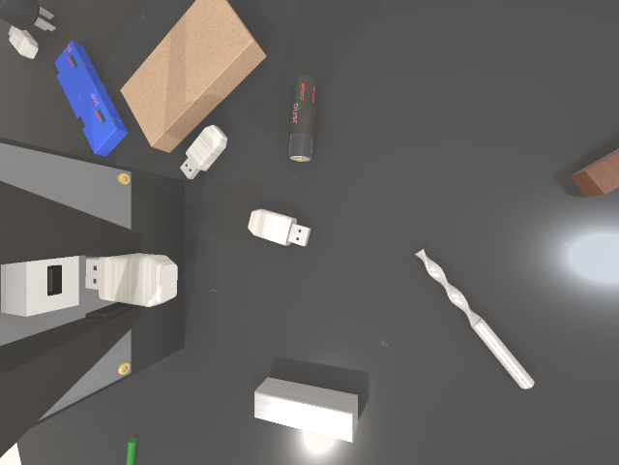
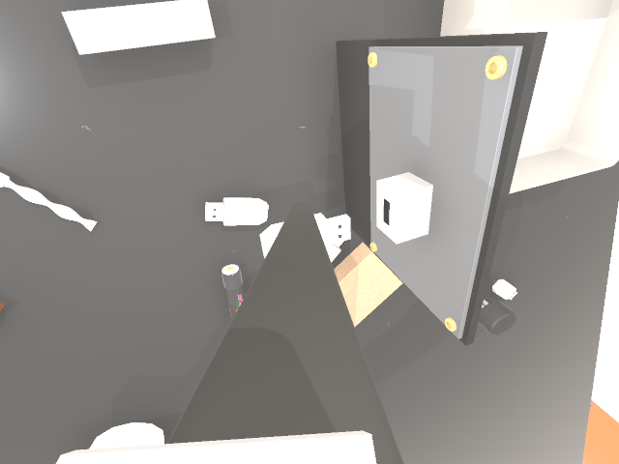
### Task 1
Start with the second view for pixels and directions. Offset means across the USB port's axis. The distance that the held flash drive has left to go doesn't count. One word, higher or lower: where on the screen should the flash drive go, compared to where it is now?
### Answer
higher
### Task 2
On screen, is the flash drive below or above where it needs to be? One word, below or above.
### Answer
below
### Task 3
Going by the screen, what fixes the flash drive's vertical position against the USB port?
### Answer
Bring it higher
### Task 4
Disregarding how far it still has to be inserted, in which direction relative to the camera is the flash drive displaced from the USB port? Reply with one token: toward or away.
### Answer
away
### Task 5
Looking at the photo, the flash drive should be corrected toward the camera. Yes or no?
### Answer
Yes
